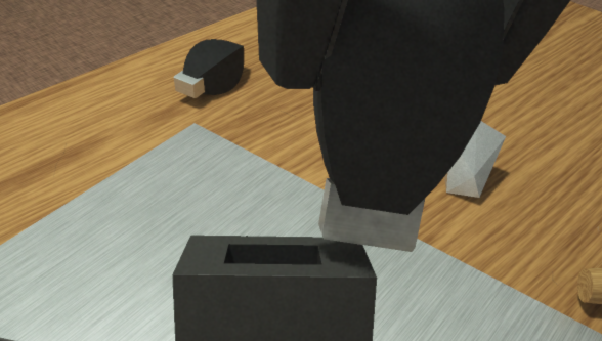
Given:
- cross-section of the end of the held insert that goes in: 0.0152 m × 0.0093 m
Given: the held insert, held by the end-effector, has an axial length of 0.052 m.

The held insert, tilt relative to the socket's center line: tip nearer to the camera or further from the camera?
Nearer
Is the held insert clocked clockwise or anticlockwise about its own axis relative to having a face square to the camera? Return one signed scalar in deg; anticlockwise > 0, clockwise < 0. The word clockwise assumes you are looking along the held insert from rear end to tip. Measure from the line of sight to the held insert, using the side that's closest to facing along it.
10
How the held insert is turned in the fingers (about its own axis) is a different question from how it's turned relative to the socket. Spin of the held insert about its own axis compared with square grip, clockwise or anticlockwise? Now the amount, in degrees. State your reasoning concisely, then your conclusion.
Across its tip, its midline runs from (321,233) to (405,246)
Square in the fingers, that would run from (327,238) to (397,241)
So it's rolled about 27° clockwise
Answer: 27 deg clockwise
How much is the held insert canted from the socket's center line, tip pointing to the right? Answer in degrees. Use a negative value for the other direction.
-7
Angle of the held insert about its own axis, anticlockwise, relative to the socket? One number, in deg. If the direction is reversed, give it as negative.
-1
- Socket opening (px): (273,253)
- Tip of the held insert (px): (363,239)
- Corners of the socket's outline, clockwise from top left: (228,243), (318,245), (322,264), (223,263)
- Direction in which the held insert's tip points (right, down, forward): [-0.15, 0.97, 0.21]
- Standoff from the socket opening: 2.9 mm
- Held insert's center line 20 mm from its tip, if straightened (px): (371,119)
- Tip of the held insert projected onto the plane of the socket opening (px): (362,256)
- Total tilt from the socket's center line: 10 deg
